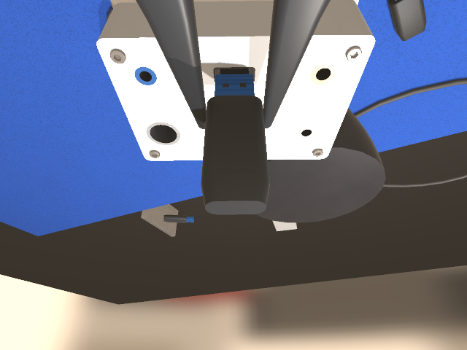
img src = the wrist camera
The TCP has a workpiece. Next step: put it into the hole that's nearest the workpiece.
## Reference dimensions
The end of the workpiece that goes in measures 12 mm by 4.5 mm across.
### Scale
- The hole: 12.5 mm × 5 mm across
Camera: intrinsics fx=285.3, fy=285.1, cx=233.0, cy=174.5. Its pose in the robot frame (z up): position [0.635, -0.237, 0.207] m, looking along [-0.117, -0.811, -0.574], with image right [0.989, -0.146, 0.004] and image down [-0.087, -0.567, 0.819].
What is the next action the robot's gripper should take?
It's lined up and straight, so guide it straight in.

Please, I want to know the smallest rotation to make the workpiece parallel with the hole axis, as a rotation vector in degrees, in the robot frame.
[0, 0, 0]

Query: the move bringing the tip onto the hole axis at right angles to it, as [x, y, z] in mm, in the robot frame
[0.0, 0.1, 0.0]

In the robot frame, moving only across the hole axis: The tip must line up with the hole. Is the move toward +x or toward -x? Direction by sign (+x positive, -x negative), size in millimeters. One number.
0.0

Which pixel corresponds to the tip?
(234, 79)

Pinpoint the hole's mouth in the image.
(234, 75)

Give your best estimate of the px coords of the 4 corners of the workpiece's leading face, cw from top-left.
(215, 74), (253, 73), (252, 85), (216, 85)

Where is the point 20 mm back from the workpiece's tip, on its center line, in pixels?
(234, 123)

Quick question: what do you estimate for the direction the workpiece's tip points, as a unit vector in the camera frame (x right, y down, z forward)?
[0.00, -0.82, 0.57]

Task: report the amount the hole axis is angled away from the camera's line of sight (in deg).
36

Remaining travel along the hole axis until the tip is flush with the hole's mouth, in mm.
2.2 mm

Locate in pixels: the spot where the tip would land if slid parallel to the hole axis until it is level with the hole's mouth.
(234, 75)
